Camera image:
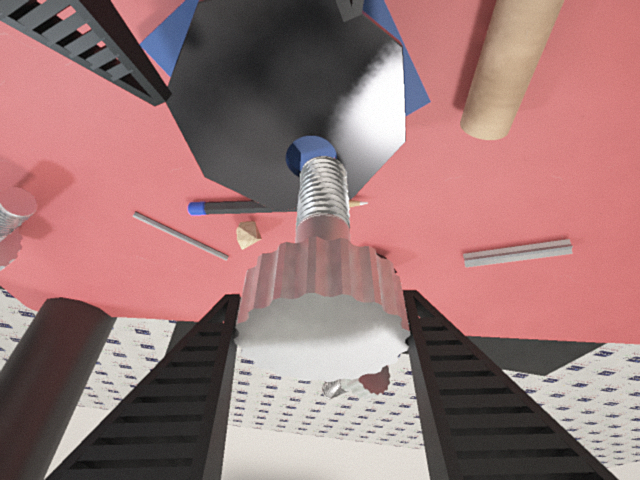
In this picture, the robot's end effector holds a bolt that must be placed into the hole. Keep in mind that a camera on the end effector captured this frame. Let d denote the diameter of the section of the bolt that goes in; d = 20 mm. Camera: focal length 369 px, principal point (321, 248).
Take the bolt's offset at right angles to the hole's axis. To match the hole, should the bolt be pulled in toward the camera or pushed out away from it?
Pulled in
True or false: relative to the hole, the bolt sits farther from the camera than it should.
True
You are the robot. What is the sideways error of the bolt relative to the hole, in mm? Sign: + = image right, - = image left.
+5.0 mm
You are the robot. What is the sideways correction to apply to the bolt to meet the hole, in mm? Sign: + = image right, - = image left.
-5.0 mm
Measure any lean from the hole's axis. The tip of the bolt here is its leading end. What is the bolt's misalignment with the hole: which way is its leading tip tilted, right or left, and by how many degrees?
Right, 2 degrees
